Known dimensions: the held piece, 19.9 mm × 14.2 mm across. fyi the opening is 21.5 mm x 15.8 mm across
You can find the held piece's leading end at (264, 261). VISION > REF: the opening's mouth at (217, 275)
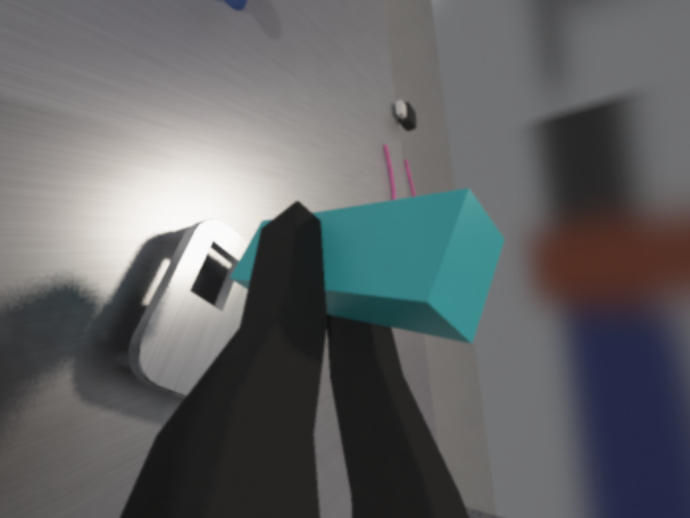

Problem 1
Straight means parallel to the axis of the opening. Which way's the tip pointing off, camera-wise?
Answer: Away from the camera.
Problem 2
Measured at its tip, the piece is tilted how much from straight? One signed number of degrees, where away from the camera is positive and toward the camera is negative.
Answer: +17°
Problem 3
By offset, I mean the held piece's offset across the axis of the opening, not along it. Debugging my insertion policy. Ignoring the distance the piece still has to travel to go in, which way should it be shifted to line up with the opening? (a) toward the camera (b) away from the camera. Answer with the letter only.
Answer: b
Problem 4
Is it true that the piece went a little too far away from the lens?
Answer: No
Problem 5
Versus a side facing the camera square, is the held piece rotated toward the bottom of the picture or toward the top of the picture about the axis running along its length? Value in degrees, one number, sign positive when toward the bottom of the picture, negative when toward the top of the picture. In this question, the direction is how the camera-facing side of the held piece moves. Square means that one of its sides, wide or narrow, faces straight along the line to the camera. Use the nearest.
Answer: -30
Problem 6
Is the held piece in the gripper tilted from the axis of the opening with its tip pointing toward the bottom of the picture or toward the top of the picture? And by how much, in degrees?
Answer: Up, 5°
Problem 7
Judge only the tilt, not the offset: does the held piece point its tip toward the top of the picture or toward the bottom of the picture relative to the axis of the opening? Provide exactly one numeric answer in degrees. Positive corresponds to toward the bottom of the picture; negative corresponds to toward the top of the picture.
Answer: -5
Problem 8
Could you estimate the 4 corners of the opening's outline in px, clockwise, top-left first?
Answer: (212, 239), (241, 262), (222, 311), (189, 291)
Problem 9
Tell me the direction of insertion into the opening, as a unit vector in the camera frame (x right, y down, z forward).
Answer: [-0.79, 0.11, 0.60]
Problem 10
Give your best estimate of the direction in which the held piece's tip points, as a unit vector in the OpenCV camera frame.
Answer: [-0.59, -0.02, 0.81]
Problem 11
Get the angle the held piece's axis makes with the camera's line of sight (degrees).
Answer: 30°
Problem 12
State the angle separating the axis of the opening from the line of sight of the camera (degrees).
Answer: 40°
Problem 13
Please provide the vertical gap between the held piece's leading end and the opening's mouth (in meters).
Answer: 0.030 m
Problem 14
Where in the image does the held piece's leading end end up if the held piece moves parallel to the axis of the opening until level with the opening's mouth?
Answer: (201, 270)
